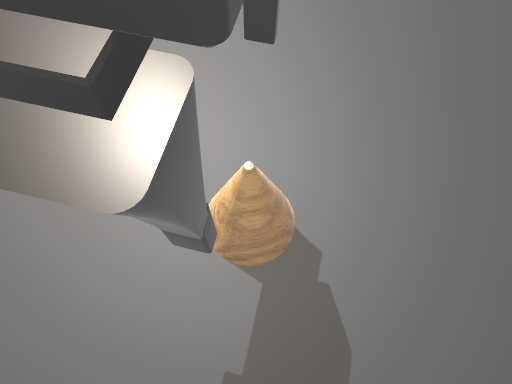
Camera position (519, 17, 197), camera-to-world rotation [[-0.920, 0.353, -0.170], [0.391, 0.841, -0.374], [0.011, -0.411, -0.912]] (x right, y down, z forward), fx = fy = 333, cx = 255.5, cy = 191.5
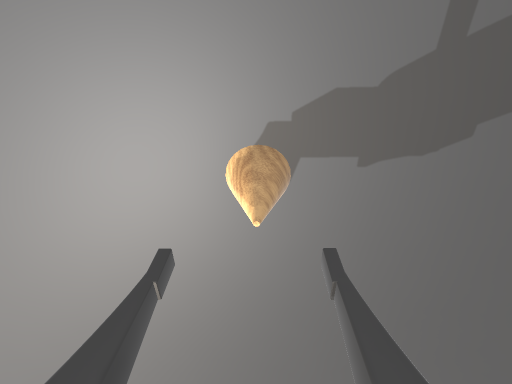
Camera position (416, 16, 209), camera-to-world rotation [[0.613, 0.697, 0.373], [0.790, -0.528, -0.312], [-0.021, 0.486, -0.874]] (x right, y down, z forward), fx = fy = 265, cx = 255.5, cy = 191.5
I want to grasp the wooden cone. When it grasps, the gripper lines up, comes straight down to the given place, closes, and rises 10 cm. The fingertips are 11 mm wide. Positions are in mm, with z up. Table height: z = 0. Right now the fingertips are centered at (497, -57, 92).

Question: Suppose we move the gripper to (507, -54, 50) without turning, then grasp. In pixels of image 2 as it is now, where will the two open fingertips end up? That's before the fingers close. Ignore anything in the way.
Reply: (203, 224) and (320, 223)

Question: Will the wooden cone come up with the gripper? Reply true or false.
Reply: false

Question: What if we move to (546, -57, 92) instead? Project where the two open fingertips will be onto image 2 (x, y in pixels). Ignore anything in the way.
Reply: (228, 302) and (361, 302)

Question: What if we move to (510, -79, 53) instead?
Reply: (180, 244) and (294, 244)

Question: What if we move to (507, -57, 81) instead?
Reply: (190, 253) and (326, 253)

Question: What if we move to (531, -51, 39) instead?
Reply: (229, 233) and (337, 232)

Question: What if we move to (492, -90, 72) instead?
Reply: (143, 253) and (268, 253)

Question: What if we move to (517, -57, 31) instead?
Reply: (214, 219) and (320, 219)

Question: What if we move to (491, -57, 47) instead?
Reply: (186, 208) and (305, 207)

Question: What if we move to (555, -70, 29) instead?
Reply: (231, 253) and (328, 253)
